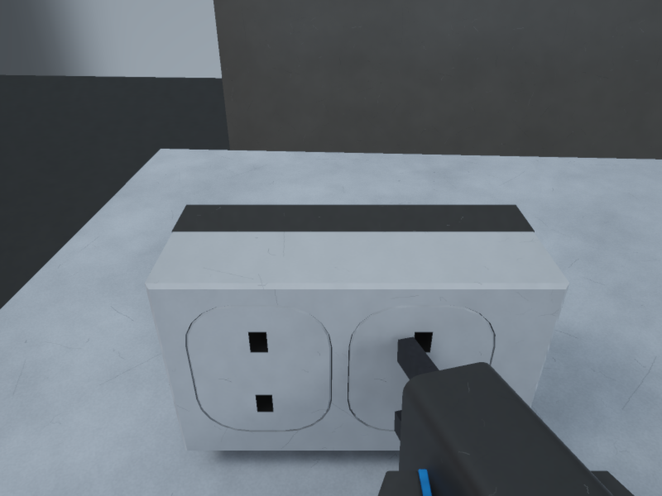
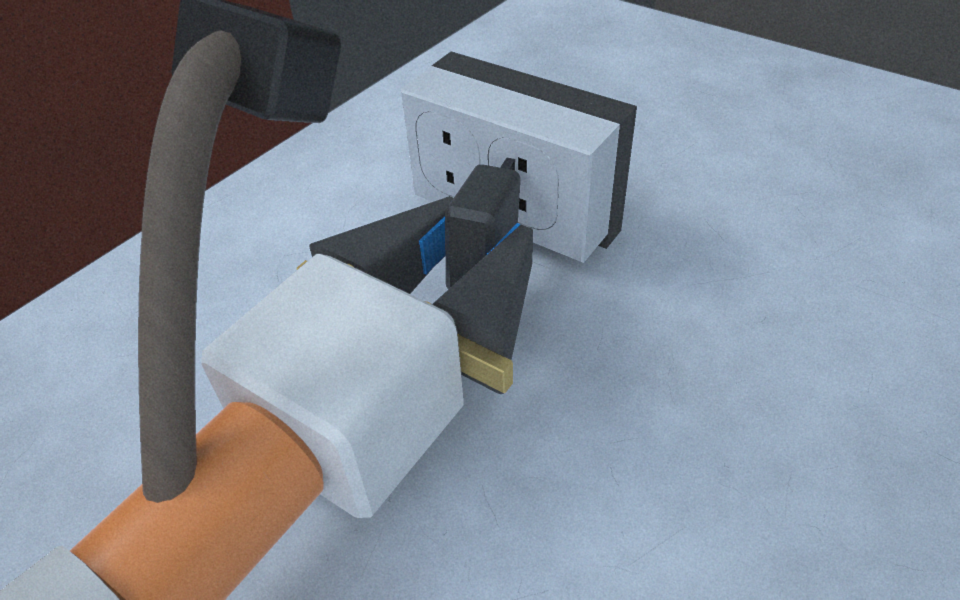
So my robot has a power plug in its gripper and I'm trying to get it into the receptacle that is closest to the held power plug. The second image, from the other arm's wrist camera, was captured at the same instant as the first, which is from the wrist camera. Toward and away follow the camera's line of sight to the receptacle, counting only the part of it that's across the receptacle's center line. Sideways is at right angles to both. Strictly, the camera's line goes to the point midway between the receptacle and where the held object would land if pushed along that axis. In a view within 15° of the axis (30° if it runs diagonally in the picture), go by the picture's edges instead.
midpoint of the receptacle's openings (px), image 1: [418, 374]
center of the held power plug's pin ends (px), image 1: [402, 384]
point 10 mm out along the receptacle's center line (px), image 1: [424, 405]
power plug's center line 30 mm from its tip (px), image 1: [463, 478]
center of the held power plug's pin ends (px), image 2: [509, 186]
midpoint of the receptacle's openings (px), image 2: [522, 185]
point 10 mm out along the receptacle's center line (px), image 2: [510, 197]
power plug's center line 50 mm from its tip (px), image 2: [474, 247]
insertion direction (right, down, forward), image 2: [0.56, -0.61, 0.56]
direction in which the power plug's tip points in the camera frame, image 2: [0.31, -0.59, 0.74]
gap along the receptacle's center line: 3.3 mm
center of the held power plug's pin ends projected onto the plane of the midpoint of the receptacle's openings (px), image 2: [513, 182]
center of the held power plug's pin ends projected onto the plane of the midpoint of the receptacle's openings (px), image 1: [400, 374]
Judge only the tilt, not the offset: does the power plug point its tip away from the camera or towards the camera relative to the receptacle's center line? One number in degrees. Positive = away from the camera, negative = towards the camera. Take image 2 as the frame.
+16
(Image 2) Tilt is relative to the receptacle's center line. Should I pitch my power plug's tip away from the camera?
No.
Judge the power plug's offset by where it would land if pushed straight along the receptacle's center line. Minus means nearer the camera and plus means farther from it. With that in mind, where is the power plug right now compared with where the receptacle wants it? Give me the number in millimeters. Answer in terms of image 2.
+2.6 mm
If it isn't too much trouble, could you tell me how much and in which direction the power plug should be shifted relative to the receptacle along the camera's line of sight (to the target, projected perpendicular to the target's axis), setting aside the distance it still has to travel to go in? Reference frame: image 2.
2.6 mm toward the camera
